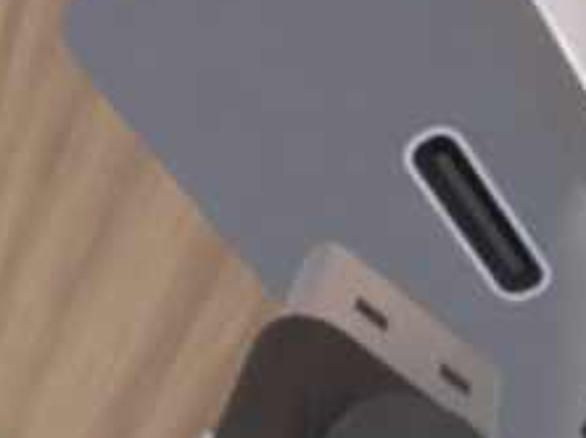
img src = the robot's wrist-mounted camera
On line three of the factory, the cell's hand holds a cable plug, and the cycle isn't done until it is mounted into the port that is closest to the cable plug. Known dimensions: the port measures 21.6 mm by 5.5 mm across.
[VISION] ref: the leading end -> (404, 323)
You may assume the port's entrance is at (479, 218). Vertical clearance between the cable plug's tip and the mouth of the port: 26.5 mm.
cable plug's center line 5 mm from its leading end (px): (395, 359)
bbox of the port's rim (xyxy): [413, 134, 541, 293]
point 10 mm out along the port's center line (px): (465, 266)
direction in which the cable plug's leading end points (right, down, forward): [0.23, -0.67, 0.71]
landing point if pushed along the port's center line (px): (453, 182)
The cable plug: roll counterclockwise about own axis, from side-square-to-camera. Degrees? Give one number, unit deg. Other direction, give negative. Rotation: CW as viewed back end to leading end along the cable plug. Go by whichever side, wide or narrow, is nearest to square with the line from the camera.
-31
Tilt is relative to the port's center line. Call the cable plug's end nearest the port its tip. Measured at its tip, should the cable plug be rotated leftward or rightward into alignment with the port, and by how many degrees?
Rightward, 4°
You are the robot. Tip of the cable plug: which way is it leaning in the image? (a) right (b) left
b
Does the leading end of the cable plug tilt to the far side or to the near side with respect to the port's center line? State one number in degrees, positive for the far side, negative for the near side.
0
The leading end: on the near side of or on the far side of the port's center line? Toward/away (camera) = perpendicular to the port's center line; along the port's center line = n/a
near side
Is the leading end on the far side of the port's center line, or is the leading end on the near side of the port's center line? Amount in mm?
near side, 3.3 mm
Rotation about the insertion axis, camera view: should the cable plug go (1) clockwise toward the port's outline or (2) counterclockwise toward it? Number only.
1
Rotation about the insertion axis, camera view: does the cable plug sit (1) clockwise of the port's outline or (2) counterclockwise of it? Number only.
2
